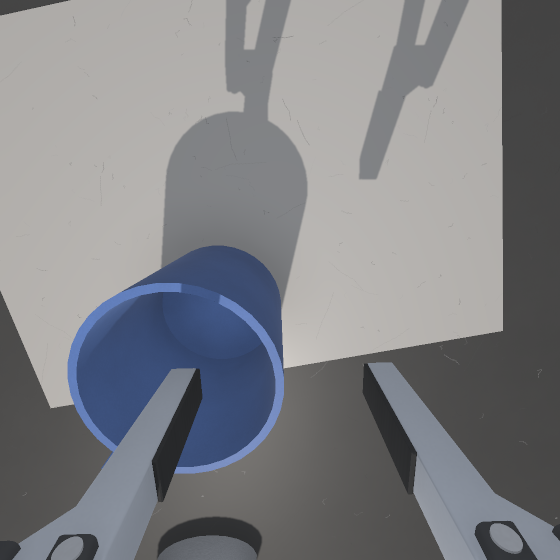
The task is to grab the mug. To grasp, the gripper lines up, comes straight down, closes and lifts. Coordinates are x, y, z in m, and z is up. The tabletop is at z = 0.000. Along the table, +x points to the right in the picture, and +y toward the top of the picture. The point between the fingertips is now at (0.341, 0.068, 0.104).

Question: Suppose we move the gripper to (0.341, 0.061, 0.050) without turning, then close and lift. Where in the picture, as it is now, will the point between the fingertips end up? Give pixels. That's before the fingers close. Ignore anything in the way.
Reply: (280, 335)

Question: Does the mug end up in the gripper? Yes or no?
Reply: Yes

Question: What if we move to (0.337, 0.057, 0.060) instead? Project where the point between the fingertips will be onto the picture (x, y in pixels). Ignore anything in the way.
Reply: (273, 351)

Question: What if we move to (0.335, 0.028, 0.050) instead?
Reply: (271, 389)
